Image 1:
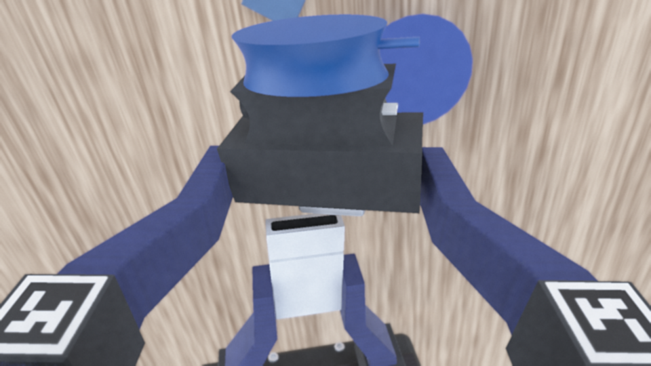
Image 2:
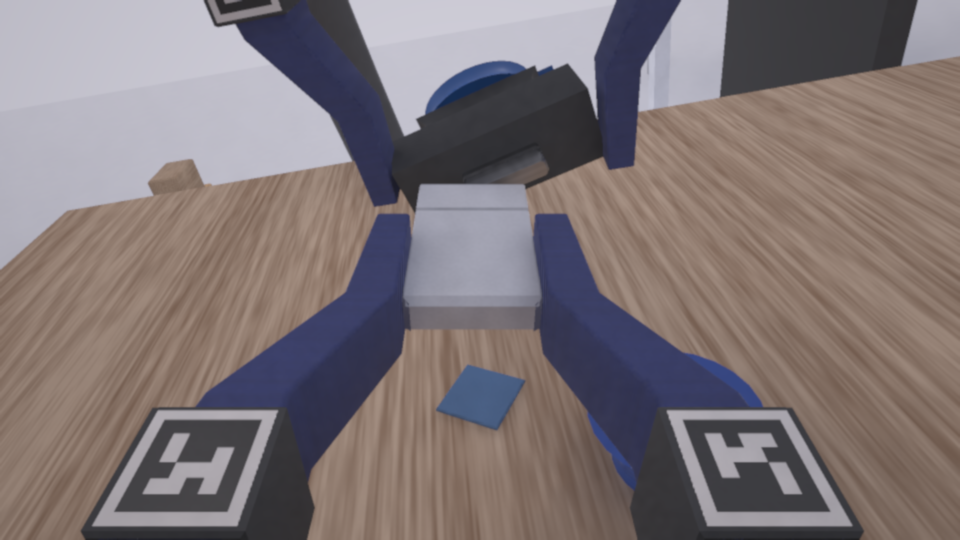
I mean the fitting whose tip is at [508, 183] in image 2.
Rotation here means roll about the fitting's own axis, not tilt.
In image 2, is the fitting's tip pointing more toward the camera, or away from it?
Toward
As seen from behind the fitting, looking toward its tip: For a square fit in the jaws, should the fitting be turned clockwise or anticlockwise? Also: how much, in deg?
Anticlockwise, 12°
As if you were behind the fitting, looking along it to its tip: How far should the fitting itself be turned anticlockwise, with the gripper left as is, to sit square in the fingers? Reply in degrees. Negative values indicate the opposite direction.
12
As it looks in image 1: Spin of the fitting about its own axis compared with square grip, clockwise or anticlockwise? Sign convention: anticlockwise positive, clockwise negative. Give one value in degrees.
-12
